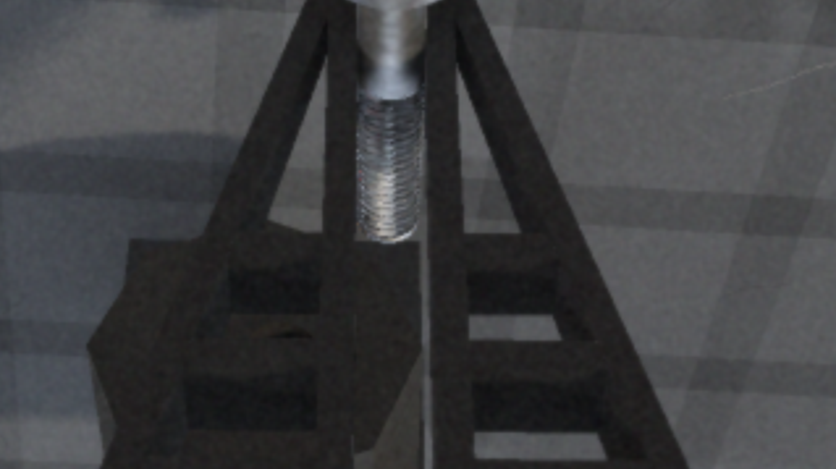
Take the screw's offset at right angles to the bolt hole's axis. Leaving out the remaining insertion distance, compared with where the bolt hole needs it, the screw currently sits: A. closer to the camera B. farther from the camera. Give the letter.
A
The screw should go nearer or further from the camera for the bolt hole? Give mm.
Further, 3.2 mm.
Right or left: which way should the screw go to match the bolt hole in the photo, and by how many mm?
Left, 10.5 mm
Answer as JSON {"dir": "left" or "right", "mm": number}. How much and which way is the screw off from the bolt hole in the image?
{"dir": "right", "mm": 10.5}
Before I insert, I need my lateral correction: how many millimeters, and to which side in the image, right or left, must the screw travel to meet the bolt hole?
10.5 mm, left
